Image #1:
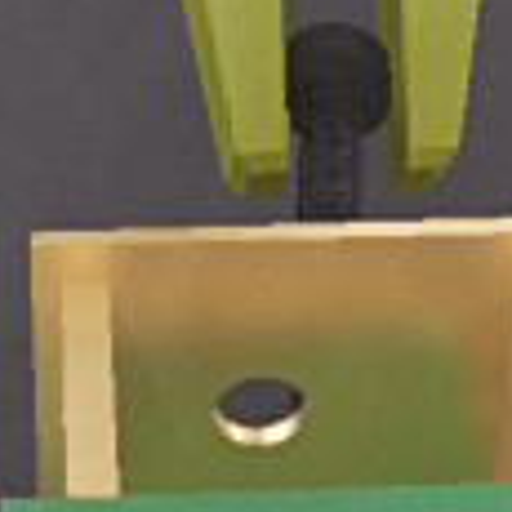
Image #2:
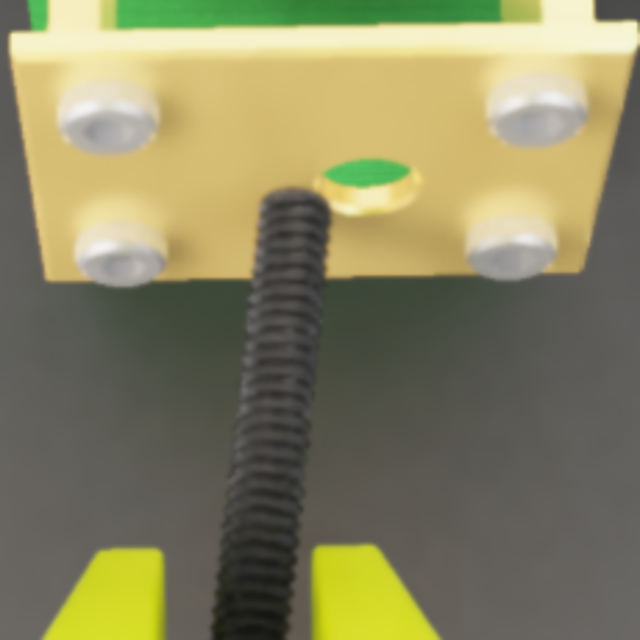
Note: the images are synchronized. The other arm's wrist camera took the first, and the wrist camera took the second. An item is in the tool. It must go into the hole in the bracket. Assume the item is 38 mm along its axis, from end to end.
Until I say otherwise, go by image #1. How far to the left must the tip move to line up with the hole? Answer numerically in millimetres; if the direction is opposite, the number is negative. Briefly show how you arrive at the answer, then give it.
Tip at [323, 401], hole at [258, 393]
Gap along the axis ≈ 0.4 mm
Pushed straight in, it lands at [324, 405]
Its miss has a component of 63.3 px to the right
Scale that way ≈ 14.44 px/mm
Offset = 63.3 / 14.44 = 4.4 mm
So: +4.4
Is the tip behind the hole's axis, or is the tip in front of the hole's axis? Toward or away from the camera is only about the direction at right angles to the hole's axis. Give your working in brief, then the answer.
Image #1: tip at [323, 401], hole at [258, 393]
Image #2: tip at [296, 204], hole at [367, 186]
Let g be the gap along the axis, d the offset away from image #1's camera, and s the offset to the right in image #1
s ≈ 4.4 mm
In image #1 it looks -1.0 mm out along the axis: 0.7 g - 0.71 d + 0.01 s = -1.0
In image #2 it looks 0.9 mm out along the axis: 0.86 g + 0.49 d - 0.09 s = 0.9
Solving: g = 0.4 mm, d = 1.9 mm
So: Behind
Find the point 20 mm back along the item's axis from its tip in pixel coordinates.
[329, 212]
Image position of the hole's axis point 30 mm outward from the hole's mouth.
[228, 122]
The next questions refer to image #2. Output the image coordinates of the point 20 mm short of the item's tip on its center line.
[266, 483]
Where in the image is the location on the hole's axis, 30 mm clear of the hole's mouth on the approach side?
[383, 620]
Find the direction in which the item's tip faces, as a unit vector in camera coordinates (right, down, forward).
[0.10, -0.93, 0.35]
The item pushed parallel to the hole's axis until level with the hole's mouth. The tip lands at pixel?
[296, 198]
